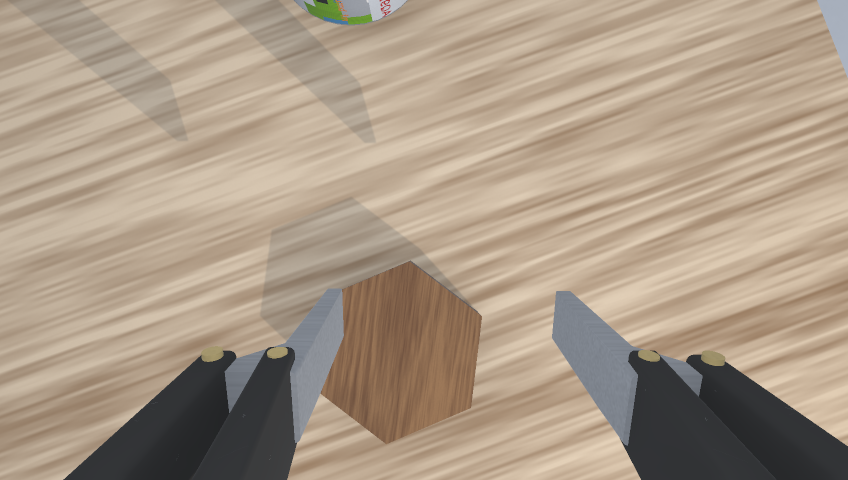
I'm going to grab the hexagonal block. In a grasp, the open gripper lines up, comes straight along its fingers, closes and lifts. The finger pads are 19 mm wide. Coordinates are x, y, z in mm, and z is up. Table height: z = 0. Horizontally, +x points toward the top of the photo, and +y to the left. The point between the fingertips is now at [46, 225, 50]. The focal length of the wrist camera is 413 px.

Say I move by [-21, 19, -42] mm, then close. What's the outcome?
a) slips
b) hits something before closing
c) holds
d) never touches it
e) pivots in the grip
c

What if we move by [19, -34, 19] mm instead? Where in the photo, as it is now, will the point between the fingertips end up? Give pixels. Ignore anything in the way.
[560, 263]

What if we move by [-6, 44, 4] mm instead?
[323, 333]

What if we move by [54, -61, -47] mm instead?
[568, 186]

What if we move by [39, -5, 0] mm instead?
[462, 207]
